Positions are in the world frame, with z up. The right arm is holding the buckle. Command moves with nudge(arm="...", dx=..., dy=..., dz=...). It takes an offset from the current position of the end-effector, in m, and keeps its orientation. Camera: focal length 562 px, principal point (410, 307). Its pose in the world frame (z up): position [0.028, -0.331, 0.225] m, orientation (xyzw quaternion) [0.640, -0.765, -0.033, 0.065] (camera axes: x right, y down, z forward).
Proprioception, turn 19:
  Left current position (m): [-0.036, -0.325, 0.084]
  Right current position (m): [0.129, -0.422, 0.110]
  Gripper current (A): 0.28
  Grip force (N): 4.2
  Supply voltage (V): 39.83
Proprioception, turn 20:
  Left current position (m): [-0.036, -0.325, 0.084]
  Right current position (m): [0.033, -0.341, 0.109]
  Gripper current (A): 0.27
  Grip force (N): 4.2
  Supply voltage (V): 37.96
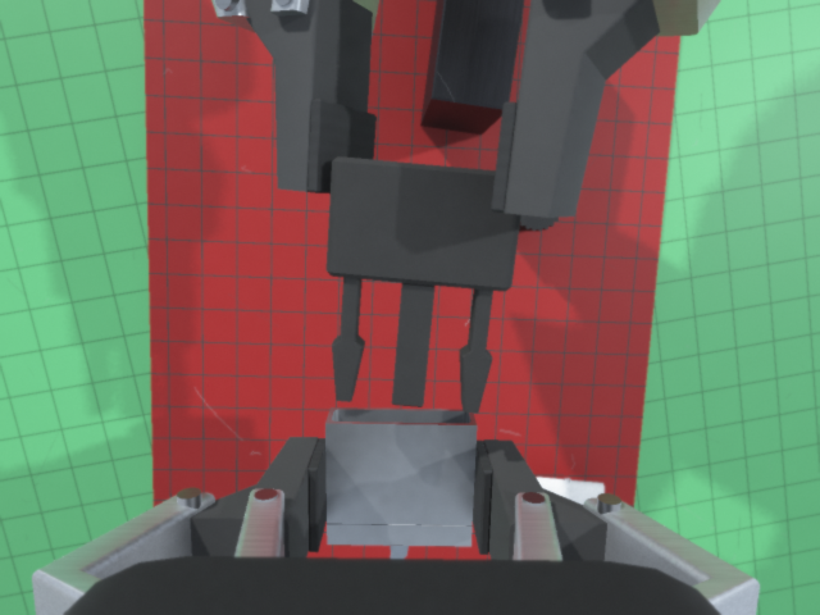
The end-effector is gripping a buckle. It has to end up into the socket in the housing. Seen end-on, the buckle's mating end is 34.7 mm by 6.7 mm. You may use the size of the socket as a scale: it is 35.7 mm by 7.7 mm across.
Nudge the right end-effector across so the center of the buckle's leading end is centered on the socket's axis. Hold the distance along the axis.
nudge(arm="right", dx=0.002, dy=0.000, dz=-0.019)

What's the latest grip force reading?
4.2 N
